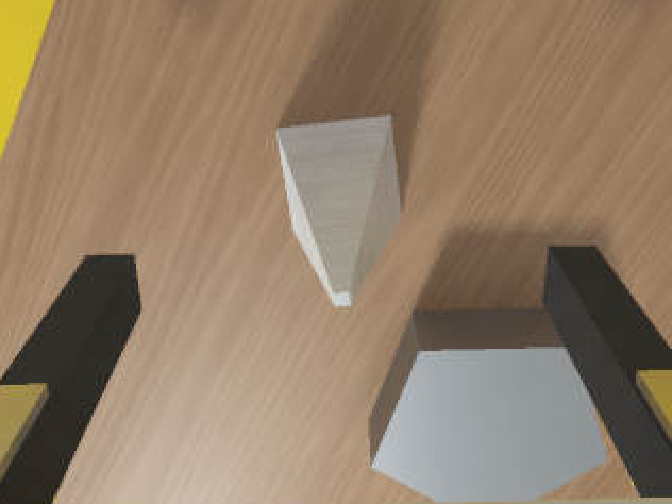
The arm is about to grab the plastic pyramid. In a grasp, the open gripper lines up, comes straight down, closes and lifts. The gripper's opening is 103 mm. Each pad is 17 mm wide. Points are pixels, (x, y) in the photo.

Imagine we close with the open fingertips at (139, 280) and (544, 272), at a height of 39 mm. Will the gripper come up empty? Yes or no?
No
